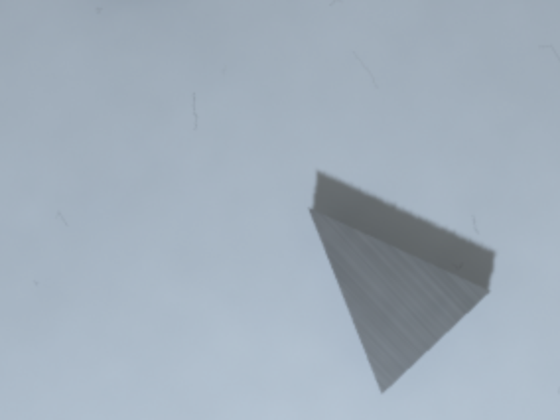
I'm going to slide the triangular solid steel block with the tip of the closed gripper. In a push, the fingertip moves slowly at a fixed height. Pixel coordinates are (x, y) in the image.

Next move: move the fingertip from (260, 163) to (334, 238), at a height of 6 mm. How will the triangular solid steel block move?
It slides along with almost no turn.
